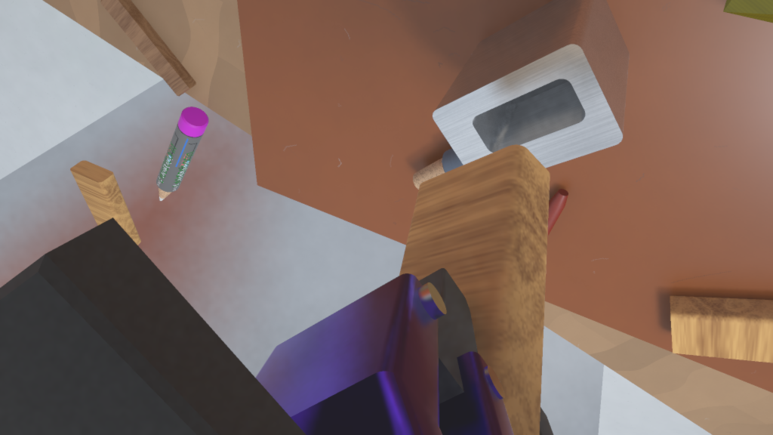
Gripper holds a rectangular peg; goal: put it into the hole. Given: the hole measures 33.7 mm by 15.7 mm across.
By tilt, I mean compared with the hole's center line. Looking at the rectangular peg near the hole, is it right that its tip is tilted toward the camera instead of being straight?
Yes
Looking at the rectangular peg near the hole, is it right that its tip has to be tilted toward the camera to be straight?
No
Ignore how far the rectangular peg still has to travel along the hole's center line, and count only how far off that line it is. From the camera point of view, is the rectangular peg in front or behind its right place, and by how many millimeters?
In front, 1.1 mm
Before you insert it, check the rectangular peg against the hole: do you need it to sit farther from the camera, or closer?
Farther
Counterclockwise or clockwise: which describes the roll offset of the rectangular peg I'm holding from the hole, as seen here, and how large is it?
Counterclockwise, 3°.
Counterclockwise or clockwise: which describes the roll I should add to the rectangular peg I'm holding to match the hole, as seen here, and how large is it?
Clockwise, 3°.
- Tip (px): (480, 181)
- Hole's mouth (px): (525, 119)
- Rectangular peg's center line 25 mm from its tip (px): (468, 265)
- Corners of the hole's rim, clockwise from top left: (468, 119), (566, 75), (589, 119), (491, 155)
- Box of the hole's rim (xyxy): [468, 75, 589, 155]
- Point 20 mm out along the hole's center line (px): (513, 153)
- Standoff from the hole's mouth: 38.7 mm
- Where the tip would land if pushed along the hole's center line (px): (510, 110)
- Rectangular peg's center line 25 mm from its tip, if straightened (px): (453, 246)
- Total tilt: 17°
